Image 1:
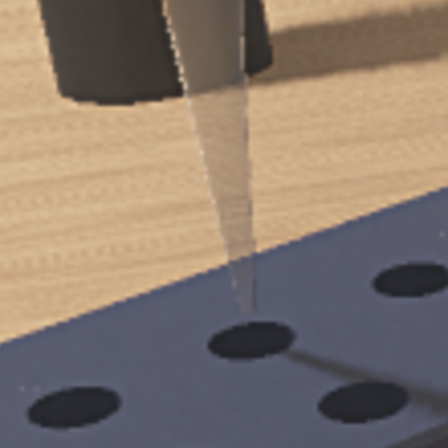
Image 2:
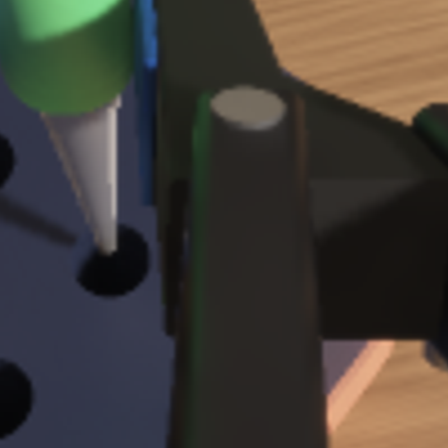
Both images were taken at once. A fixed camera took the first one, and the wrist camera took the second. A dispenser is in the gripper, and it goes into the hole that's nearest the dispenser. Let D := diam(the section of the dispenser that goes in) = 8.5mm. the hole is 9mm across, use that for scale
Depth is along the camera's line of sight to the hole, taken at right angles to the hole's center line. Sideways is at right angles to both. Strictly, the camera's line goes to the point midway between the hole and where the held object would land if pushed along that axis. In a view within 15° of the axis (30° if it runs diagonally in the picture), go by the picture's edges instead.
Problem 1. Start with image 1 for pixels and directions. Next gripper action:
It's lined up and straight, so slide it straight in.
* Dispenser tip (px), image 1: (248, 311)
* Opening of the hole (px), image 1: (252, 340)
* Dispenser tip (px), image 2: (107, 246)
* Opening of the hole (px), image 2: (110, 259)
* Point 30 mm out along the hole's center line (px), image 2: (86, 134)
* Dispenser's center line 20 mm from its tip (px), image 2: (91, 165)
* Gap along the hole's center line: 3.5 mm
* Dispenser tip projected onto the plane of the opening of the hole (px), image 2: (109, 259)
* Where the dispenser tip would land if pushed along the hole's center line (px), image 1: (253, 340)
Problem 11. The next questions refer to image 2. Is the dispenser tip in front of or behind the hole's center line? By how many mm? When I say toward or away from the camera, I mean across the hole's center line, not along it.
0.0 mm
